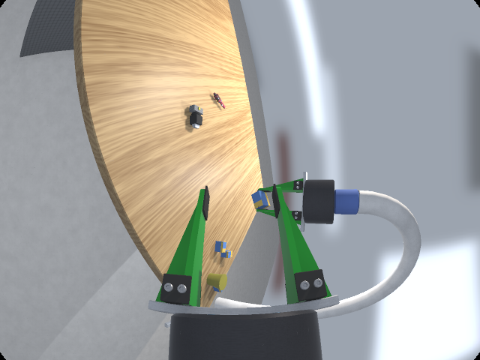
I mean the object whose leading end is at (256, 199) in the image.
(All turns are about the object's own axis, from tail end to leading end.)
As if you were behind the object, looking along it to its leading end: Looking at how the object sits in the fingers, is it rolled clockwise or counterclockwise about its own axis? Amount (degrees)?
clockwise, 23 deg
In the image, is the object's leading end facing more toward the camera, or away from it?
toward
